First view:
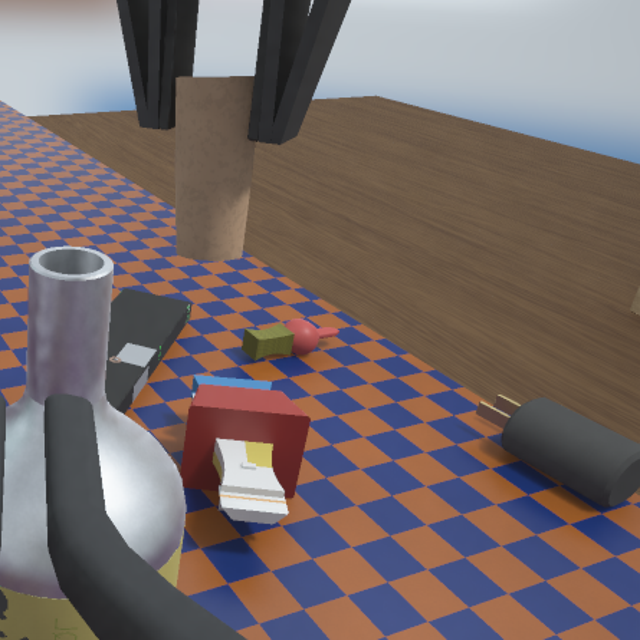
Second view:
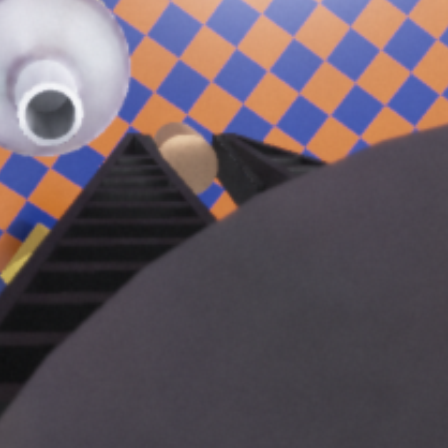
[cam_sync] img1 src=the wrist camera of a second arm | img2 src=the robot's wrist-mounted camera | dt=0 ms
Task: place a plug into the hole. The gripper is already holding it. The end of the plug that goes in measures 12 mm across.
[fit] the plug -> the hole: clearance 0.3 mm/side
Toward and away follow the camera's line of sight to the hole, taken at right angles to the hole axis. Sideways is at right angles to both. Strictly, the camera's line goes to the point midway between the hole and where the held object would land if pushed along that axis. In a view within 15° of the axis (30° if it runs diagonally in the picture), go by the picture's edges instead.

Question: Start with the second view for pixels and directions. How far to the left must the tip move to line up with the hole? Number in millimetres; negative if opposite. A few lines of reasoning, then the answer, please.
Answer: Tip at (175,143), hole at (50,114)
Gap along the axis ≈ 10.4 mm
Pushed straight in, it lands at (167,131)
Its miss has a component of 98.3 px to the right
Scale that way ≈ 4.09 px/mm
Offset = 98.3 / 4.09 = 24.0 mm
So: 24.0
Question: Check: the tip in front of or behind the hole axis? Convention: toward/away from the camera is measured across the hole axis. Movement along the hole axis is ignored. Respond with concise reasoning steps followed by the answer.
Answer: The second view: tip at (175,143), hole at (50,114)
The first view: tip at (208,253), hole at (71,261)
Let g be the gap along the axis, d the offset away from the second view's camera, and s the offset to the right in the second view
s ≈ 24.0 mm
In the second view it looks 12.4 mm out along the axis: 0.25 g + 0.94 d - 0.24 s = 12.4
In the first view it looks 2.3 mm out along the axis: 0.92 g - 0.39 d - 0.04 s = 2.3
Solving: g = 10.5 mm, d = 16.5 mm
So: behind
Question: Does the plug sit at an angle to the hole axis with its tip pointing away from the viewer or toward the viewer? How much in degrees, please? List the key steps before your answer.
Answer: Tip at (175,143)
20 mm back along its center line: (182,158)
If it were straight, that would be at (194,170)
The difference has a component of 14.6 px toward the viewer
At about 4.47 px/mm, that's 14.6 / 4.47 = 3.3 mm
Its rear end leans asin(3.3 / 20) = 9° that way, so its tip points away from the viewer
So: 9 deg away
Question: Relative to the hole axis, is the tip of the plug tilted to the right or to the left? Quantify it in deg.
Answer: 3 deg right
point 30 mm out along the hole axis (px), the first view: (79,103)
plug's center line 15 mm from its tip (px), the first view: (213,160)
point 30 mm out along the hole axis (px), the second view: (57,150)
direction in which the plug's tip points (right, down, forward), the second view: [0.06, -0.12, 0.99]
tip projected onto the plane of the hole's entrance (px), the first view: (201,310)
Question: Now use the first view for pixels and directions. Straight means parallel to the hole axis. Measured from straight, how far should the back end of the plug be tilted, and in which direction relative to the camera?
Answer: 9°, toward the camera
